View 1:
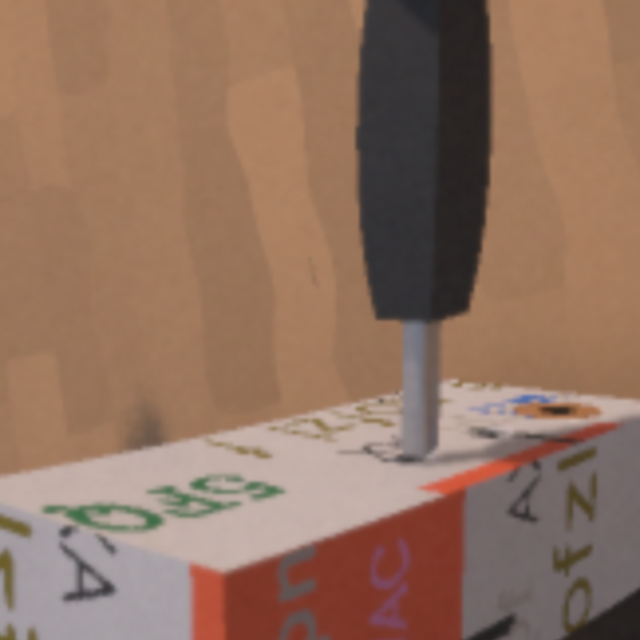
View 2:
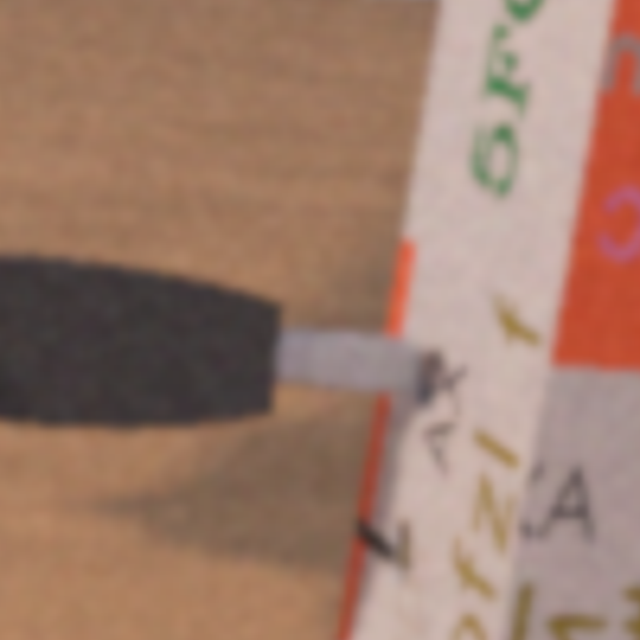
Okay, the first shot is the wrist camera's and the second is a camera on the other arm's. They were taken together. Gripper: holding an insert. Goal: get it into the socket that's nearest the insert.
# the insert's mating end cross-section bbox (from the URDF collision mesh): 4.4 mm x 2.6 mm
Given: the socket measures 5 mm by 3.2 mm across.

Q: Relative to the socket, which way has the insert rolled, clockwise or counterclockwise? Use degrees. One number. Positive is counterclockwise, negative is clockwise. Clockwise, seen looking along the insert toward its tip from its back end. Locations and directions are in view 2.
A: 9

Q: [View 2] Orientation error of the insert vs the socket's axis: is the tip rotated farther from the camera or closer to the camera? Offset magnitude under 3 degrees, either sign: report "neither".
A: neither
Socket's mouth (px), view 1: (413, 457)
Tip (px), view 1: (420, 451)
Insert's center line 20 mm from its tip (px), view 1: (424, 228)
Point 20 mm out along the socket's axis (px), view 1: (418, 237)
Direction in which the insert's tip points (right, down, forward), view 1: [-0.02, 1.00, -0.09]
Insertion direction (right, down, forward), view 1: [-0.02, 1.00, -0.09]
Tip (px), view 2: (414, 366)
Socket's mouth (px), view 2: (428, 380)
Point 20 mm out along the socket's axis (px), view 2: (185, 363)
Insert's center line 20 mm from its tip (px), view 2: (171, 349)
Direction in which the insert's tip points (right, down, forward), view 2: [0.95, 0.06, 0.30]
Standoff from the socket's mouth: 0.9 mm
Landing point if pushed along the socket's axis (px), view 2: (424, 367)
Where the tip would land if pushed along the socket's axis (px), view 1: (419, 461)
